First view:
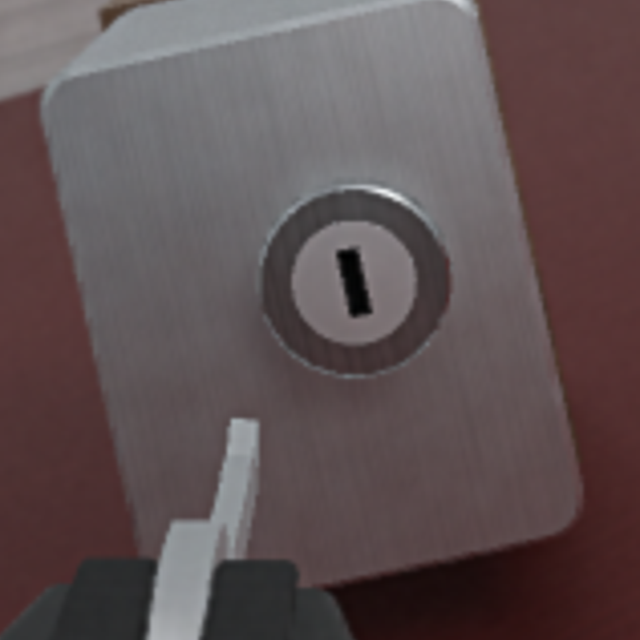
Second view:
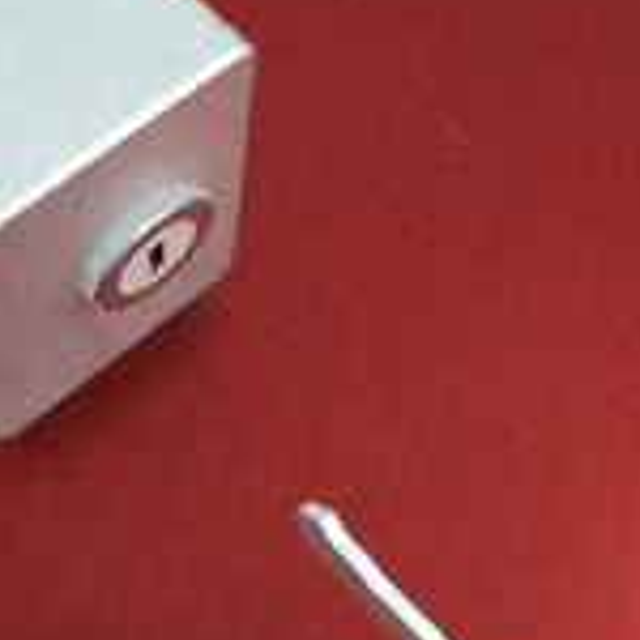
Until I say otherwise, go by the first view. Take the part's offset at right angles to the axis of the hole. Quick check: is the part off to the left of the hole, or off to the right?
It's off to the left.
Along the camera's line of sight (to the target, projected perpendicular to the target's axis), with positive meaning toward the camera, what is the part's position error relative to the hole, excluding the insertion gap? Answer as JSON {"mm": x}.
{"mm": -3.7}
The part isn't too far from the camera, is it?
Yes, it is.
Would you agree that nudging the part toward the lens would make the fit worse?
No
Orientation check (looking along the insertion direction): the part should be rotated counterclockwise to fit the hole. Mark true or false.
True
